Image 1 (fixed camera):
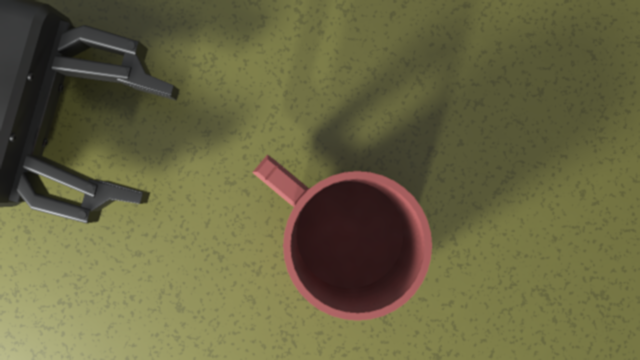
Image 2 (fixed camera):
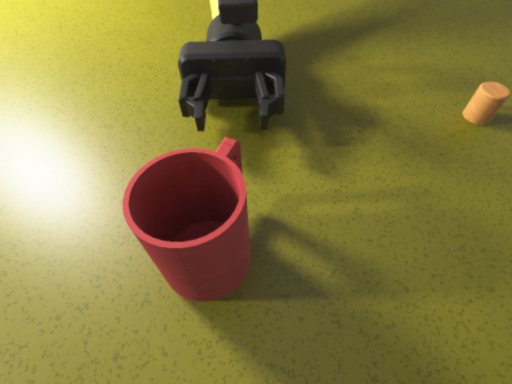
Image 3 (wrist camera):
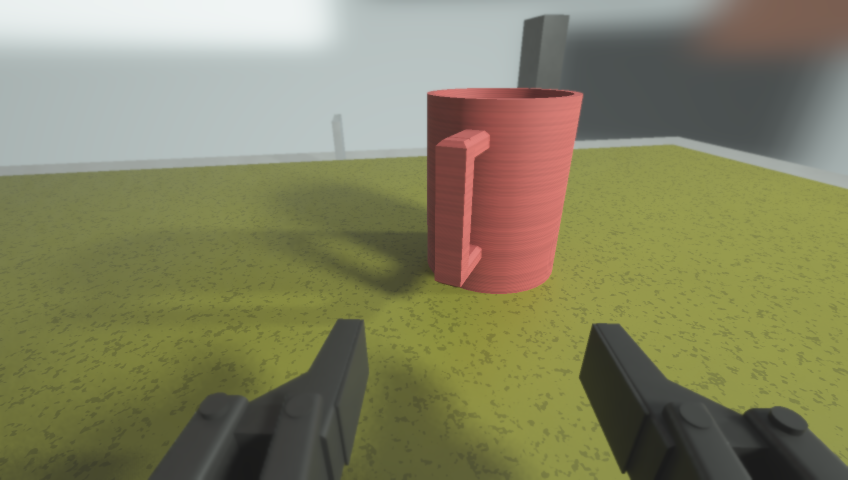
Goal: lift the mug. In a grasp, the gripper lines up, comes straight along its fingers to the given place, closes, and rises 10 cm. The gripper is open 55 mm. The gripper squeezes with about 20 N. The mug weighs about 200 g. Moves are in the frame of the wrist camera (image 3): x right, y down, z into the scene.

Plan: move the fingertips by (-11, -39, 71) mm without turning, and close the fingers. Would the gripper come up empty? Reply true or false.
false
